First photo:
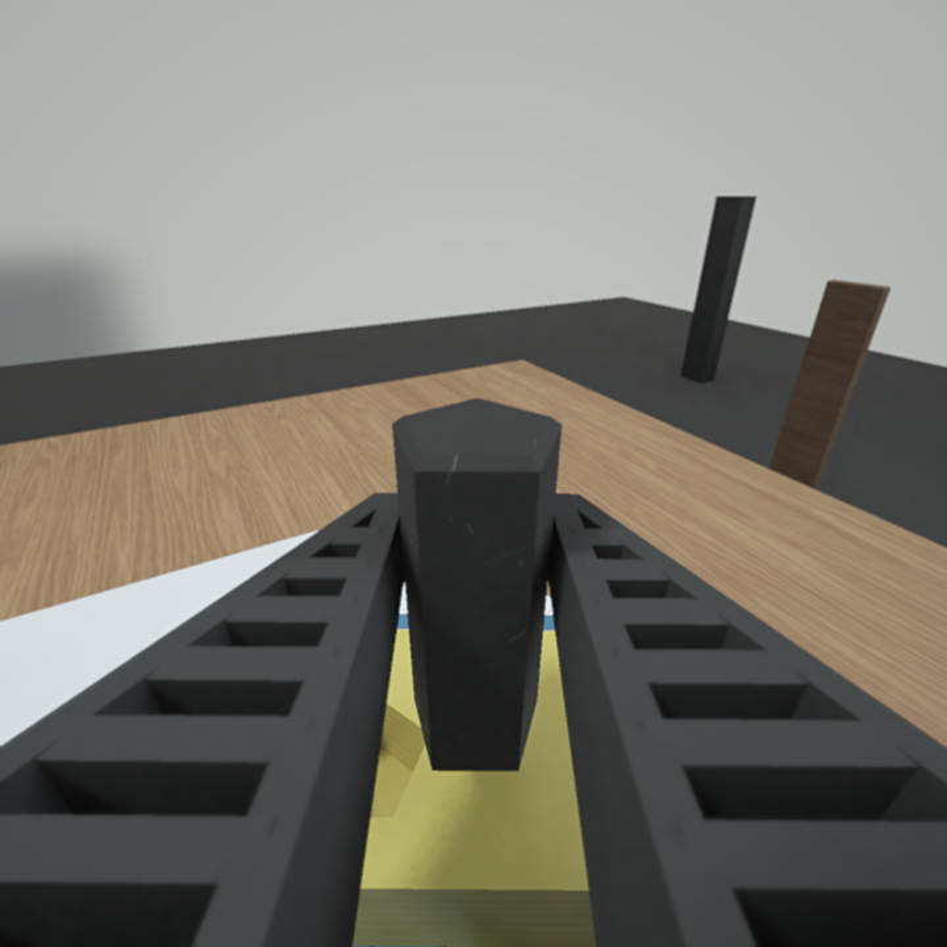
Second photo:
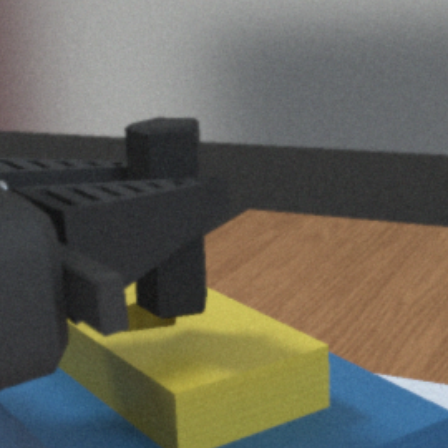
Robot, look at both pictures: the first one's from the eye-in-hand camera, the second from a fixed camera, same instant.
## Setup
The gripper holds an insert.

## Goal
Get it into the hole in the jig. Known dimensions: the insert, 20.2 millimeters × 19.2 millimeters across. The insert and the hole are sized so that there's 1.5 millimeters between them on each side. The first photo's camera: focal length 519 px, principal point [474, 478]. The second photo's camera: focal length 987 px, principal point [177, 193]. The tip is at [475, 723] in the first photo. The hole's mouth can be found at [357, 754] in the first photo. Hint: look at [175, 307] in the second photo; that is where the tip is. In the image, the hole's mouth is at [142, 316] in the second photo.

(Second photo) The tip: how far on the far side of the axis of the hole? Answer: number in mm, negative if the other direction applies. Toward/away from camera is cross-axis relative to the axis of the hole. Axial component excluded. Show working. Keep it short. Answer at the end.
The second photo: tip at [175, 307], hole at [142, 316]
The first photo: tip at [475, 723], hole at [357, 754]
Let g be the gap along the axis, d the offset away from the second photo's camera, and s the offset to the right in the second photo
s ≈ 9.3 mm
In the second photo it looks 1.9 mm out along the axis: 0.93 g + 0.36 d - 0.01 s = 1.9
In the first photo it looks 18.5 mm across the axis (right is positive): -0.65 d + 0.76 s = 18.5
Solving: g = 9.0 mm, d = -17.6 mm
=> -17.6
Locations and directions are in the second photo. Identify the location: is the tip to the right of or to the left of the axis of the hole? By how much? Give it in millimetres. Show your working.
Tip at [175, 307], hole at [142, 316]
Gap along the axis ≈ 8.8 mm
Pushed straight in, it lands at [176, 337]
Its miss has a component of 32.8 px right
Scale that way ≈ 3.52 px/mm
Offset = 32.8 / 3.52 = 9.3 mm
=> Right, 9.3 mm
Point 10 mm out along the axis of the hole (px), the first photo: [351, 715]
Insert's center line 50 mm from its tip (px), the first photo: [476, 436]
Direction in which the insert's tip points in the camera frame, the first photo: [0.00, 0.88, 0.48]
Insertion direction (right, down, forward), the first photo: [0.00, 0.88, 0.48]
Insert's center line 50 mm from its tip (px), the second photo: [165, 127]
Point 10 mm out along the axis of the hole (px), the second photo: [140, 284]
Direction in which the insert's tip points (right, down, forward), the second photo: [0.05, 0.97, 0.24]
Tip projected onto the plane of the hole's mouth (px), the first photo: [475, 757]
